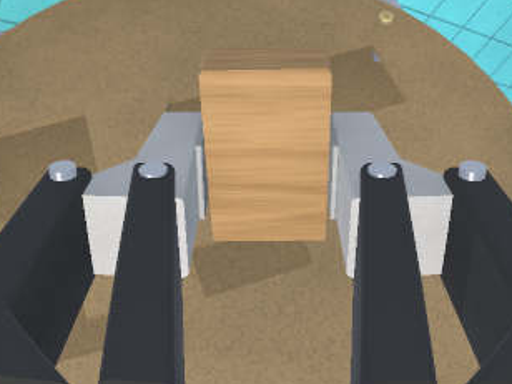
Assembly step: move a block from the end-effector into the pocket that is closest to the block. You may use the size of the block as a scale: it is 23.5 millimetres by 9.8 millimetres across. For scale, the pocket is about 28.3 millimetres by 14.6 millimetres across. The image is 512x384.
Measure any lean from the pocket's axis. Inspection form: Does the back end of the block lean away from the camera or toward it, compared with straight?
The back end leans 19° away from the camera.

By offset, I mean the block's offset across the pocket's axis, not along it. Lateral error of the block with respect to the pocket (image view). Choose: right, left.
Right

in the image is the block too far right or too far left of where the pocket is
too far right

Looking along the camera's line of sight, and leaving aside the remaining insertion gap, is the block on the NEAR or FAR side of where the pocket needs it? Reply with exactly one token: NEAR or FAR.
NEAR

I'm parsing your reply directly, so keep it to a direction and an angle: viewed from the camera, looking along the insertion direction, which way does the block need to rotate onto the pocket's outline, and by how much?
counterclockwise 20°
